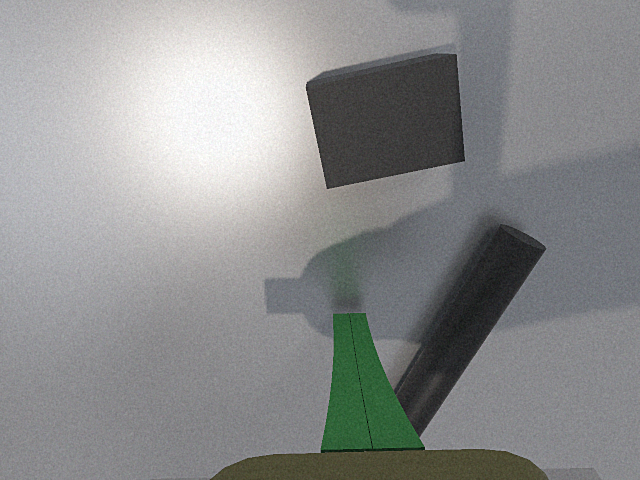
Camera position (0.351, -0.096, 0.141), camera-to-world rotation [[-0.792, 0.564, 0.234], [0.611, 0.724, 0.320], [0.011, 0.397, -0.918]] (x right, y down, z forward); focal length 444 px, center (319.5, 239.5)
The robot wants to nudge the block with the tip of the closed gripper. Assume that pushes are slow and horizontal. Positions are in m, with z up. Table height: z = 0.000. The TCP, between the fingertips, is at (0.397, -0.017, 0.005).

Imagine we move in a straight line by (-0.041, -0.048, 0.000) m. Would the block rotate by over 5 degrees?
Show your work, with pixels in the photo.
The push goes from (349, 319) to (364, 145).
In the photo, it goes mostly up.
The center of mass is at (382, 119).
The push's line passes left of the center of mass.
Pushing up, left of the center of mass, turns it clockwise.
Answer: Yes

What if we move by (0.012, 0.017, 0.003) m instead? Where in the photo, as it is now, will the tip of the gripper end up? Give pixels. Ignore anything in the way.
(350, 370)

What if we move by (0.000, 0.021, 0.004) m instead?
(383, 363)
